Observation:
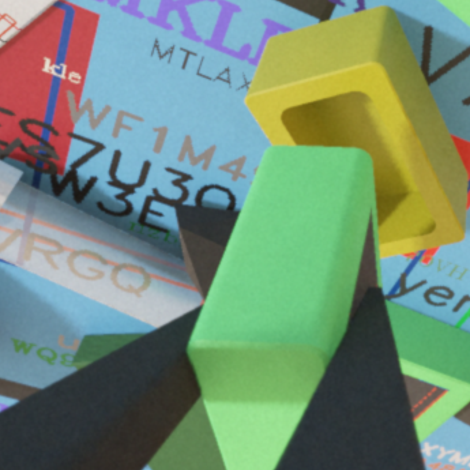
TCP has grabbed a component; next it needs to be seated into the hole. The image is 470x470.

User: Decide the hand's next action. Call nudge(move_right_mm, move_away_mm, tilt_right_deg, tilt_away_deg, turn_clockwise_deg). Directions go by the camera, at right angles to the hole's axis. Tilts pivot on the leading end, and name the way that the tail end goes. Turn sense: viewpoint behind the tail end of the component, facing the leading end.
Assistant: nudge(4.4, 5.3, 2, 3, -19)
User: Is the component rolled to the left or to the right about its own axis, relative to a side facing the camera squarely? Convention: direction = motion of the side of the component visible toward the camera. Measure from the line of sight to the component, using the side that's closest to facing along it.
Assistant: Left
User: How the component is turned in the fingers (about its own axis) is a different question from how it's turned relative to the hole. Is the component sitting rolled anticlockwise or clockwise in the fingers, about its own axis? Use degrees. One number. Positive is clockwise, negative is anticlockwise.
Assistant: 0
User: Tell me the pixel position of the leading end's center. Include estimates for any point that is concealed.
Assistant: (329, 232)
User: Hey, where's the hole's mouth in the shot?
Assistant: (363, 175)
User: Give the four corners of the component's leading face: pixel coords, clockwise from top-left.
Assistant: (266, 145), (368, 149), (381, 305), (296, 302)
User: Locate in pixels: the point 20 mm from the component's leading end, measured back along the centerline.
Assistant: (308, 313)
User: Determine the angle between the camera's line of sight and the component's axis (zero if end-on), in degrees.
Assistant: 45
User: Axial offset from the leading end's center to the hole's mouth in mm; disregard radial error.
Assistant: 22.6 mm
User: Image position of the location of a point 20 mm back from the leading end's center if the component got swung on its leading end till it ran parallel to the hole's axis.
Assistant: (310, 317)
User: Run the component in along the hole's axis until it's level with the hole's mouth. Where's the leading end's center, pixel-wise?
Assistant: (346, 153)
